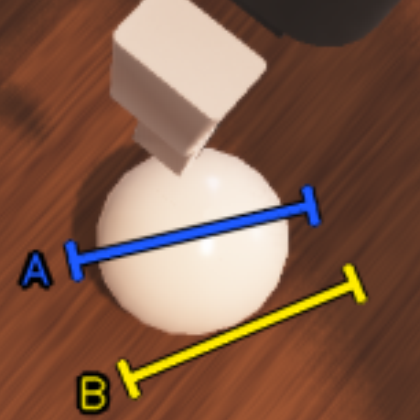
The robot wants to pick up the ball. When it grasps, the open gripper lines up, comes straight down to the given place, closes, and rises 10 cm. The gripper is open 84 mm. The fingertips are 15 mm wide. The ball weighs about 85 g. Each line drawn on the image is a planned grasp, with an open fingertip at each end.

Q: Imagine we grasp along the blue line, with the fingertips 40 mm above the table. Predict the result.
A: It's held firmly, and lifts cleanly.
